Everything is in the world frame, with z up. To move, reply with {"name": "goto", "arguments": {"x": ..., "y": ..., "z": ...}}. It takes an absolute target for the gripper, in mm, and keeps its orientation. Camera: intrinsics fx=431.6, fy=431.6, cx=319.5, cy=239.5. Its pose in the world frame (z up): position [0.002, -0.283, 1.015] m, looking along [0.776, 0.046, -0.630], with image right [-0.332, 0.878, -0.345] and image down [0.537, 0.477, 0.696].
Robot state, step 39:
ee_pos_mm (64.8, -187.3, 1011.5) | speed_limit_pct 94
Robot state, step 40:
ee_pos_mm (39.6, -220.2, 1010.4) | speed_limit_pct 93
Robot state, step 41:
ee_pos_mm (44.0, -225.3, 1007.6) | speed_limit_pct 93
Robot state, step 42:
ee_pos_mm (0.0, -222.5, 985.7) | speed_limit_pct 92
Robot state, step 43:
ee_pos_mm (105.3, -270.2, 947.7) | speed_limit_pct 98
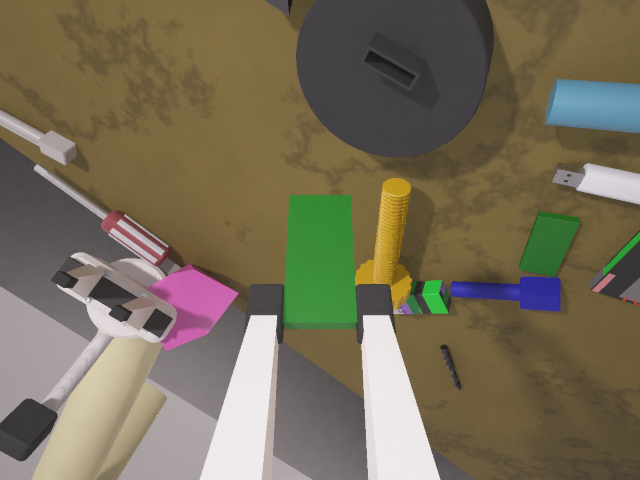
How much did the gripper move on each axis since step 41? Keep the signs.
(61.3, -44.9, -59.9)
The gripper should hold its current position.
{"name": "goto", "arguments": {"x": 105.3, "y": -270.2, "z": 947.7}}
